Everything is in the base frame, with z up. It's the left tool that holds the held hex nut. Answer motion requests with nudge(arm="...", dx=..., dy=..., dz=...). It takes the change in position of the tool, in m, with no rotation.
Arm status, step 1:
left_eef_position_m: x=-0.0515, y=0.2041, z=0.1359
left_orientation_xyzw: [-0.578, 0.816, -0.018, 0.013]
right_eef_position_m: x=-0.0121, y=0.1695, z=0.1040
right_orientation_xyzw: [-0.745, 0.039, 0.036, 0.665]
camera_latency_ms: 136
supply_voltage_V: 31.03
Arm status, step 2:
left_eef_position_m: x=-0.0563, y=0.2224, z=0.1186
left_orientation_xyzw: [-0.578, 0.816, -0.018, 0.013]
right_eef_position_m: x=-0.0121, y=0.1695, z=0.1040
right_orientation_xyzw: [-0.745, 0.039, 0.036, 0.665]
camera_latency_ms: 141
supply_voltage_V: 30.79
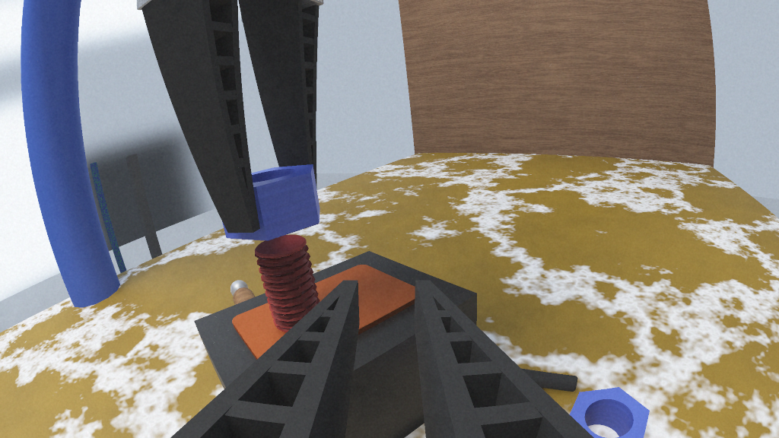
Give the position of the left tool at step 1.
x=-0.0515, y=0.2041, z=0.1359

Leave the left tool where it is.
nudge(arm="left", dx=0.0000, dy=0.0000, dz=0.0000)
